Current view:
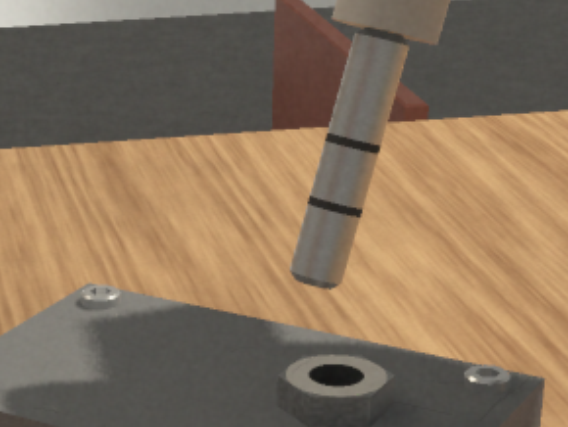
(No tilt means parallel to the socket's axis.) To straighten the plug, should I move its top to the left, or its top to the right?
Top to the left
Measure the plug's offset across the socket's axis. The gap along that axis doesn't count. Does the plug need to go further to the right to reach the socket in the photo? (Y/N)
Y
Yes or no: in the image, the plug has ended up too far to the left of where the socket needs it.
Yes
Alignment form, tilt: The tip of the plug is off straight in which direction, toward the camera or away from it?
The tip is off straight by 15° toward the camera.
